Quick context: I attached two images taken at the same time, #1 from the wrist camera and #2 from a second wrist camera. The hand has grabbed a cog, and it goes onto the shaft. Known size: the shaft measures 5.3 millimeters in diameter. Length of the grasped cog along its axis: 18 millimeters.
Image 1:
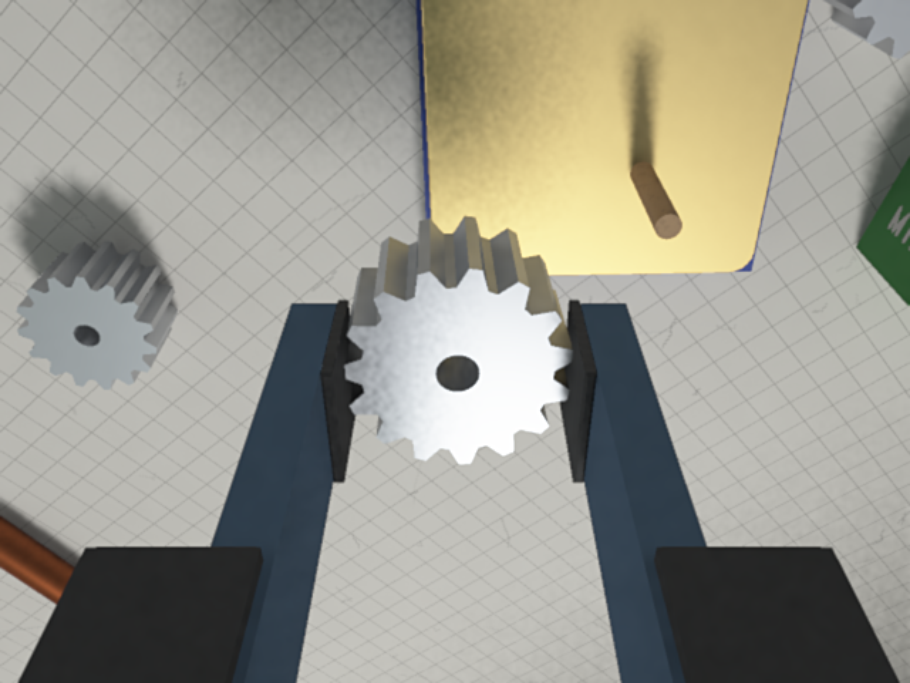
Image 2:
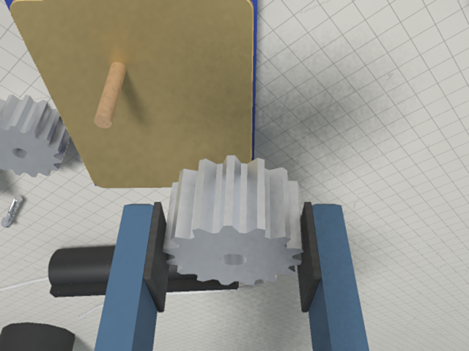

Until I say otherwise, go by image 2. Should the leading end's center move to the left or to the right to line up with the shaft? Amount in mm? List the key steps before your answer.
Leading end at [235, 194], shaft at [102, 122]
Gap along the axis ≈ 28.2 mm
Pushed straight on, it lands at [235, 119]
Its miss has a component of 131.3 px to the right
Scale that way ≈ 3.34 px/mm
Offset = 131.3 / 3.34 = 39.3 mm
=> left, 39.3 mm
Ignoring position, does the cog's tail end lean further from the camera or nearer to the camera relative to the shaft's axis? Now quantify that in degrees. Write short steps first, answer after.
If it were straight, the cog would be seen about 54° from end-on
It's seen about 57° from end-on
Its tail end leans 57 - 54 = 3° further from the camera, so its leading end points nearer to the camera
=> further, 3°
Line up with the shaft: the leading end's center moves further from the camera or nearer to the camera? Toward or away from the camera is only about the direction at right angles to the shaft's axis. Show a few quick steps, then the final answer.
Image 2: leading end at [235, 194], shaft at [102, 122]
Image 1: leading end at [454, 311], shaft at [668, 227]
Let g be the gap along the axis, d the offset away from image 2's camera, and s the offset to the right in image 2
s ≈ 39.3 mm
In image 2 it looks 8.2 mm out along the axis: 0.73 g + 0.67 d - 0.14 s = 8.2
In image 1 it looks -3.3 mm out along the axis: 0.49 g - 0.62 d - 0.61 s = -3.3
Solving: g = 28.6 mm, d = -10.7 mm
=> further
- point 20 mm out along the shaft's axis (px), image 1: [694, 279]
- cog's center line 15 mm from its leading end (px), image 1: [457, 361]
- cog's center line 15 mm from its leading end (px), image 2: [233, 247]
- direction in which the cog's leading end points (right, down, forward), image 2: [0.03, -0.81, 0.58]
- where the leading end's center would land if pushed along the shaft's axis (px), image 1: [455, 233]
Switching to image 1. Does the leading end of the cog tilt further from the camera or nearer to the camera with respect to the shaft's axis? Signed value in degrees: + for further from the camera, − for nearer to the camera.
+2
